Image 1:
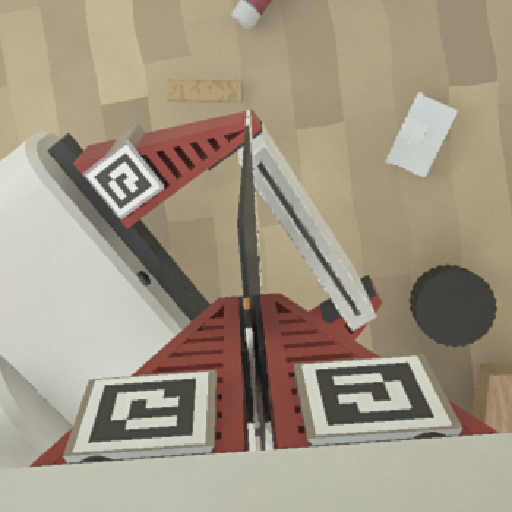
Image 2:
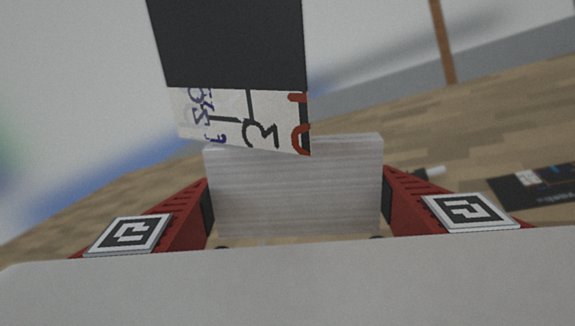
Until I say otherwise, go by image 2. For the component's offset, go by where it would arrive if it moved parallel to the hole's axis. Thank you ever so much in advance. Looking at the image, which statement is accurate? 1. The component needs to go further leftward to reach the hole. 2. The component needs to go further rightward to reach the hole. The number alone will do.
2
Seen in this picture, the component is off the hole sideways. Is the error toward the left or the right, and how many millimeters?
Toward the left, 18.3 mm
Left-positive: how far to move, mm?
-18.3 mm
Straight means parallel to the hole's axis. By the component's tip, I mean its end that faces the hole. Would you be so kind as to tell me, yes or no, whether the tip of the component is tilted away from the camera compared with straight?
Yes
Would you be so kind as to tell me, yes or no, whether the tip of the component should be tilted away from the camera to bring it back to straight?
No
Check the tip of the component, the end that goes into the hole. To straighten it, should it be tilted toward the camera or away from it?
Toward the camera
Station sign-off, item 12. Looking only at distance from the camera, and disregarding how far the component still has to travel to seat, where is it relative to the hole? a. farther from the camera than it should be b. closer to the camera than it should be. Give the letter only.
b
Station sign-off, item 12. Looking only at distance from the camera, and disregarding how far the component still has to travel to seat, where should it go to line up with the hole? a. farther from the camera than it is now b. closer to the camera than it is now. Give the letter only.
a
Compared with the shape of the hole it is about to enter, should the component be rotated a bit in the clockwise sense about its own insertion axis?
No
